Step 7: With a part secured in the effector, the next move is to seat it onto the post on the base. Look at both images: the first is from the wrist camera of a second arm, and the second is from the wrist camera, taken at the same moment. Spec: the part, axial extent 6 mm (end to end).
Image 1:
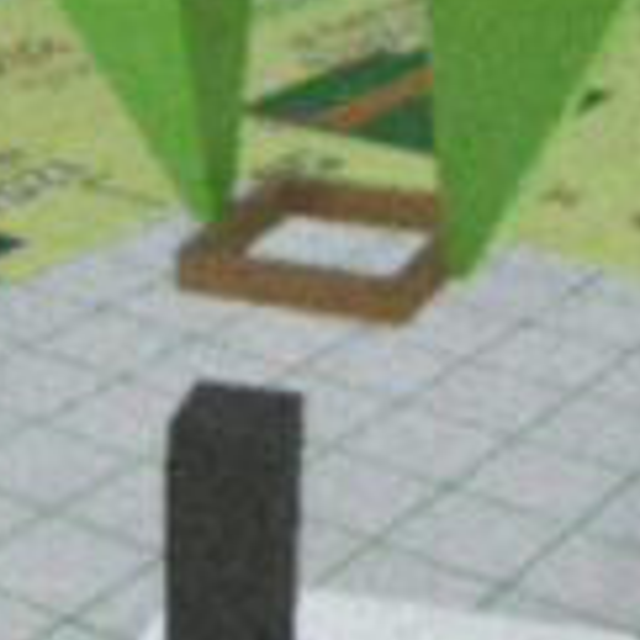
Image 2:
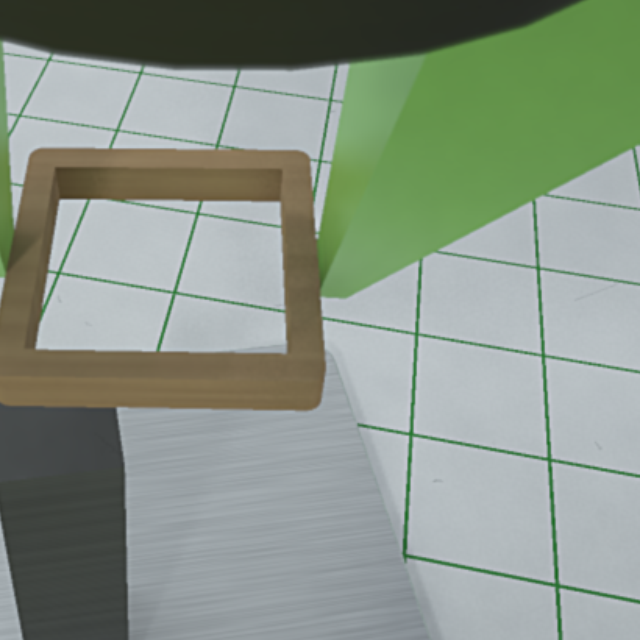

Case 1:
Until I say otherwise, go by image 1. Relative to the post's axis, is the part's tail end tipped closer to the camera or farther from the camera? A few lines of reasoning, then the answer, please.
Leading end at (336, 262)
10 mm back along its center line: (335, 194)
If it were straight, that would be at (339, 194)
The difference has a component of 0.8 px closer to the camera
At about 2.46 px/mm, that's 0.8 / 2.46 = 0.3 mm
Its tail end leans asin(0.3 / 10) = 2° that way, so its leading end points farther from the camera
Answer: closer

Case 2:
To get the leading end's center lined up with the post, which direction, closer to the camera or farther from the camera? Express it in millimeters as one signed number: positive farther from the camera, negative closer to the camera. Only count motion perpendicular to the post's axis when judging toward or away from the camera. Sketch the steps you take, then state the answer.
Image 1: leading end at (336, 262), post at (236, 408)
Image 2: leading end at (164, 284), post at (54, 421)
Let g be the gap along the axis, d the offset away from image 1's camera, and s the offset to the right in image 1
s ≈ 13.4 mm
In image 1 it looks 20.1 mm out along the axis: 0.9 g + 0.43 d - 0.01 s = 20.1
In image 2 it looks 13.7 mm out along the axis: 0.59 g + 0.79 d + 0.17 s = 13.7
Solving: g = 24.2 mm, d = -3.6 mm
Answer: 3.6

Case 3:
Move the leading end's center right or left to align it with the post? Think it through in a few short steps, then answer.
Leading end at (336, 262), post at (236, 408)
Gap along the axis ≈ 24.1 mm
Pushed straight on, it lands at (330, 421)
Its miss has a component of 94.5 px right
Scale that way ≈ 7.04 px/mm
Offset = 94.5 / 7.04 = 13.4 mm
Answer: left

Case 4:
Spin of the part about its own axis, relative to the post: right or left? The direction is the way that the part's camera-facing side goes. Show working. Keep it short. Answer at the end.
Across its leading end, its midline runs from (226, 246) to (452, 279)
Matched to the post, that would run from (218, 255) to (458, 270)
So it's rolled about 11° left
Answer: left
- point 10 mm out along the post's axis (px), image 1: (238, 343)
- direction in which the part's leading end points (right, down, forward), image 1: [0.03, 0.93, 0.36]
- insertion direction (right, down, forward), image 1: [-0.03, 0.94, 0.33]
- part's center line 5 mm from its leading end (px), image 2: (163, 255)
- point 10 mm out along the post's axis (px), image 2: (49, 372)
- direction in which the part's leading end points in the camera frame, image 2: [0.02, 0.67, 0.74]
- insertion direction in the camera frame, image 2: [-0.03, 0.71, 0.71]
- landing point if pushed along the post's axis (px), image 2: (161, 411)

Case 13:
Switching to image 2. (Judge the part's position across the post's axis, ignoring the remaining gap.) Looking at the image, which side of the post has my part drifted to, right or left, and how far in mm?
Right, 13.9 mm
